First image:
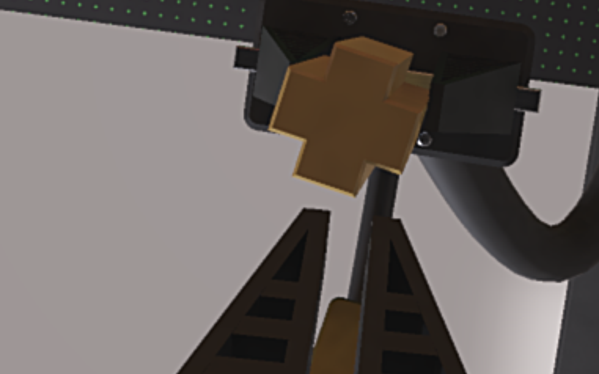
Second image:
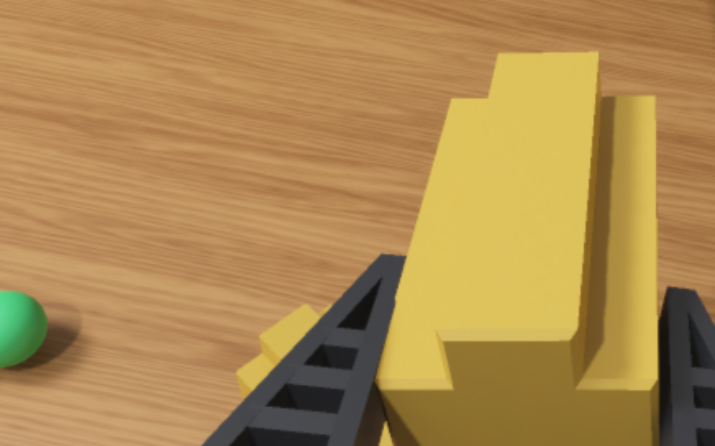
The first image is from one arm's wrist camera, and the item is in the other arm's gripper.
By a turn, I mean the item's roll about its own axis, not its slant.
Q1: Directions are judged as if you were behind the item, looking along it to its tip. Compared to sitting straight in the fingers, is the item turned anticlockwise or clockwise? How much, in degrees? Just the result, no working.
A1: anticlockwise, 10°
